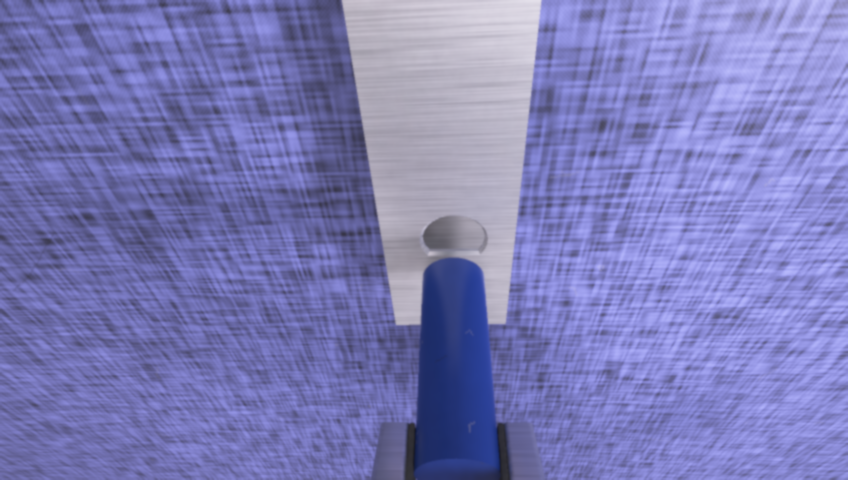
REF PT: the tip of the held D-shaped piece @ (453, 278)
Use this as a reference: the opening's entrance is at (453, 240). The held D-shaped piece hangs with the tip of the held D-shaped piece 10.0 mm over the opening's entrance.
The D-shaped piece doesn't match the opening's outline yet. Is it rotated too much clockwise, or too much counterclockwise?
It's rotated too much clockwise.
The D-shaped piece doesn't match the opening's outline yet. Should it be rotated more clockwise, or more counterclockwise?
It should be rotated more counterclockwise.
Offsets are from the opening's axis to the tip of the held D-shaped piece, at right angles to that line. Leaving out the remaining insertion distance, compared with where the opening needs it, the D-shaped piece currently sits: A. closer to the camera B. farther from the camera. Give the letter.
B
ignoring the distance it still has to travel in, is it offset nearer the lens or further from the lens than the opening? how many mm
further from the lens, 6.6 mm
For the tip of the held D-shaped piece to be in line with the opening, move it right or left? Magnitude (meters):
right, 0.0004 m
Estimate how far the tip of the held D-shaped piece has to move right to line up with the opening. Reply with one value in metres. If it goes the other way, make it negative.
0.0004
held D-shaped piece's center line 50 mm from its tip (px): (456, 441)
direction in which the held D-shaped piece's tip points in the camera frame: [0.03, -0.70, 0.72]
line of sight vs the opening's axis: 45°
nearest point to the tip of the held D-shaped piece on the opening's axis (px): (454, 264)
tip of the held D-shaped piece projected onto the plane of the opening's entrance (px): (452, 255)
